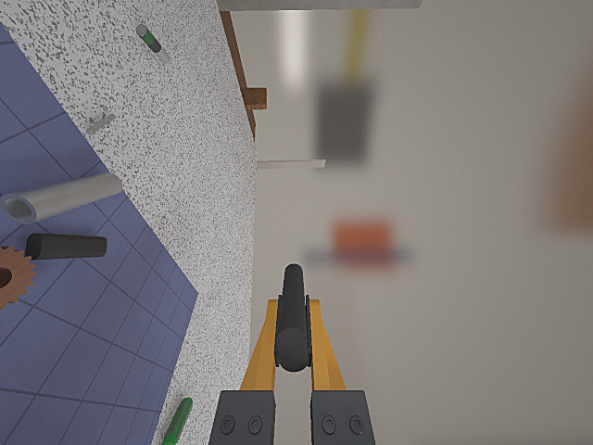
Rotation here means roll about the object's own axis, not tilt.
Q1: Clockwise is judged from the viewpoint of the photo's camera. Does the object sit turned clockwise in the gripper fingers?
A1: No
